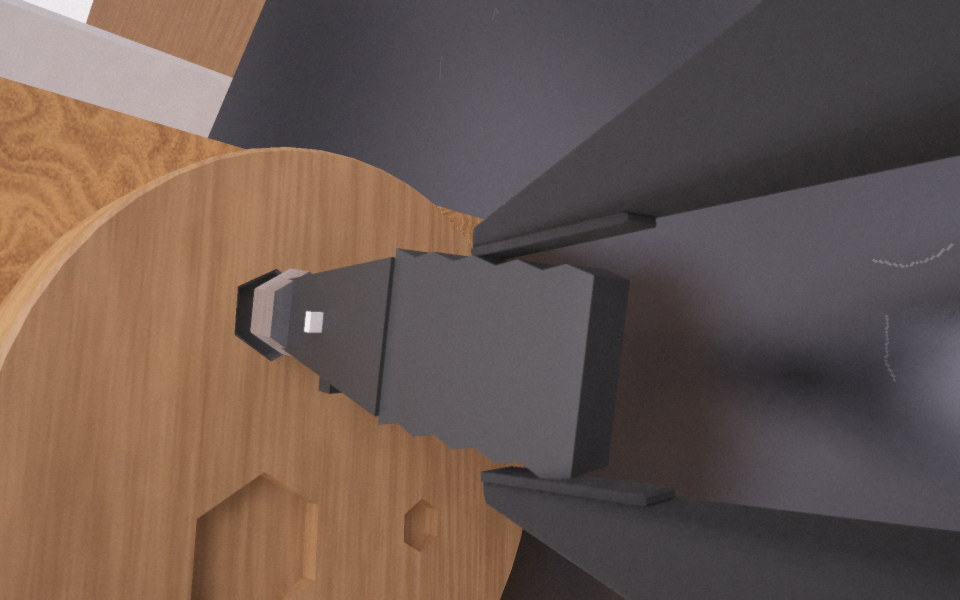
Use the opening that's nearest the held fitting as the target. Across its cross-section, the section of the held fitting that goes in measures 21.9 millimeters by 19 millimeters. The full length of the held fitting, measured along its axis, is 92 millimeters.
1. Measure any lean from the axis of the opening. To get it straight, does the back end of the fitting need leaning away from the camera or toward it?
Toward the camera

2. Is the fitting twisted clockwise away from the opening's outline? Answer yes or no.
No

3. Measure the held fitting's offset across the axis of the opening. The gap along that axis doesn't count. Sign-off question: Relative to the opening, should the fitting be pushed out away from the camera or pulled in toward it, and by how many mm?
Out away from the camera, 3 mm

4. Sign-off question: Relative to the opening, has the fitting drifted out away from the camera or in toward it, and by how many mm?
In toward the camera, 3 mm

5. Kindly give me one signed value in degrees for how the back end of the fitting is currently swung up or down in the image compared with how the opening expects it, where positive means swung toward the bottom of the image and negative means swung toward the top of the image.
+12°

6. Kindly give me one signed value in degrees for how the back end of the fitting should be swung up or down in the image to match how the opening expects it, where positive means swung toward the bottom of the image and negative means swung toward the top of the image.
-12°

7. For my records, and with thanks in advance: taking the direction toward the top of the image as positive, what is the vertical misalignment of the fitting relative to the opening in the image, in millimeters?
+1 mm

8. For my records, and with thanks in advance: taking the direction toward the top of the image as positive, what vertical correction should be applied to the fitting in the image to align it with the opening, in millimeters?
-1 mm

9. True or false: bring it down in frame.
True
